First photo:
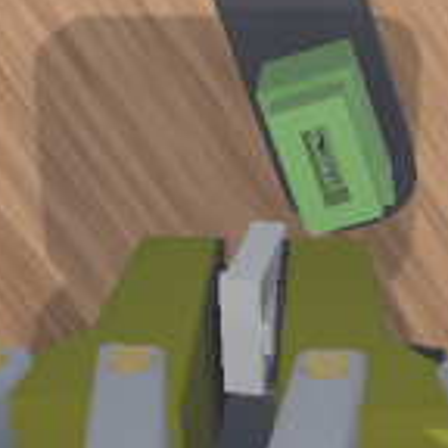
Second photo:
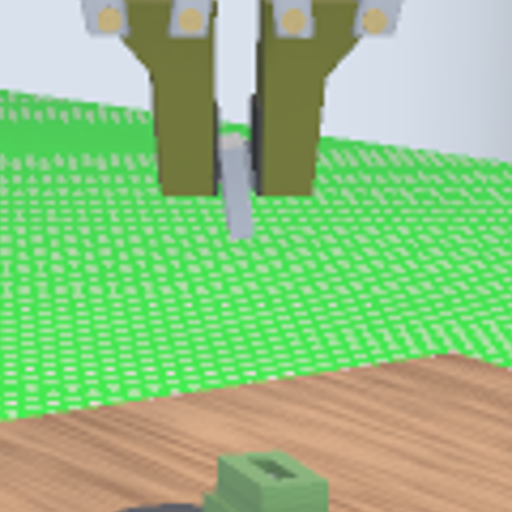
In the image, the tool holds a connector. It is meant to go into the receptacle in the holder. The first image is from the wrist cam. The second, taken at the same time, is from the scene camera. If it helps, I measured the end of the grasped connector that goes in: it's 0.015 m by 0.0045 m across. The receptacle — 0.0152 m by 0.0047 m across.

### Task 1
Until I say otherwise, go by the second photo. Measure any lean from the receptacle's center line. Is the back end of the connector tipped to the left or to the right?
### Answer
left
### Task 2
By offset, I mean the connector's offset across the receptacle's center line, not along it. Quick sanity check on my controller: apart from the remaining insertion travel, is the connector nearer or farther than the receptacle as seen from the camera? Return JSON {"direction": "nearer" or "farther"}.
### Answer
{"direction": "farther"}
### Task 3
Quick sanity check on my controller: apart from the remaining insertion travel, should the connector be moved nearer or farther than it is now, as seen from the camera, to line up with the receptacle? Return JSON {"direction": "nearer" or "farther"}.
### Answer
{"direction": "nearer"}
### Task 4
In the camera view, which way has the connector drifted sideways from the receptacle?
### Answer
To the left
